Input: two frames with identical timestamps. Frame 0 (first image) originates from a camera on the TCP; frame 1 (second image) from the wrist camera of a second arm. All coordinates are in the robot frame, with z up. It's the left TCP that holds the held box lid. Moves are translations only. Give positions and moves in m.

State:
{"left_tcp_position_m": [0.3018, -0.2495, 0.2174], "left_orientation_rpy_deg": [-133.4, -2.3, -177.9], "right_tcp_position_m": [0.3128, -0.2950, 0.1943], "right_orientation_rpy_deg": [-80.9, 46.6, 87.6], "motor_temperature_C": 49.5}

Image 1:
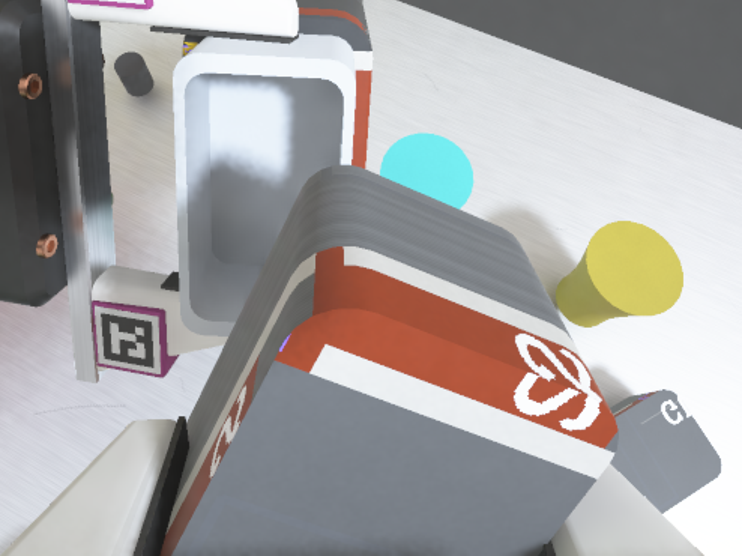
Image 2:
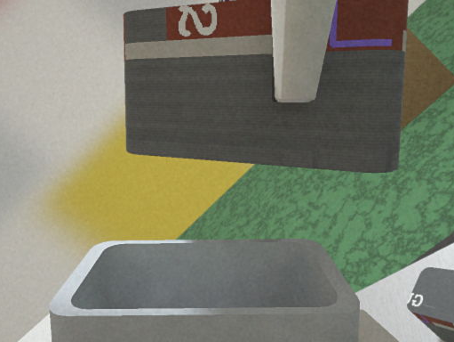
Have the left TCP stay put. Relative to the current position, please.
[0.0000, 0.0000, 0.0000]
